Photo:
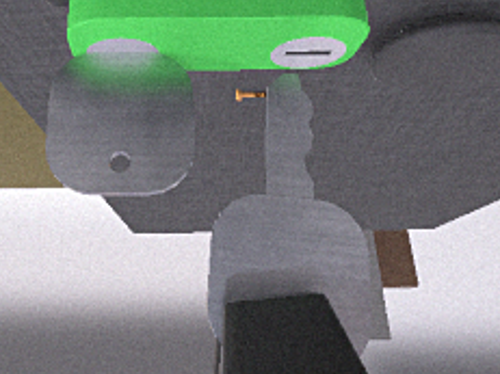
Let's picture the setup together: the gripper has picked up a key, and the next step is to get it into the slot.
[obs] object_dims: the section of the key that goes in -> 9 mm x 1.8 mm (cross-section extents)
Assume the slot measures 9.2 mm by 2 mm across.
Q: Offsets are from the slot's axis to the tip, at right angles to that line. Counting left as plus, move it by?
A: -4 mm
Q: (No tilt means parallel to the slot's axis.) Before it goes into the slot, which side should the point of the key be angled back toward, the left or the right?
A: It should be angled back toward the left.
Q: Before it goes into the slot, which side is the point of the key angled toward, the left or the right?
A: It's angled toward the right.
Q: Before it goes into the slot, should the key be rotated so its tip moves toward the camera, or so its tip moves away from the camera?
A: It should be rotated so its tip moves away from the camera.
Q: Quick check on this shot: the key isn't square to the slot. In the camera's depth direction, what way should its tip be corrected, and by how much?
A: Away from the camera, 4°
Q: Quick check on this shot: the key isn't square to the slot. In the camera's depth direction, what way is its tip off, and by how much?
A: Toward the camera, 4°
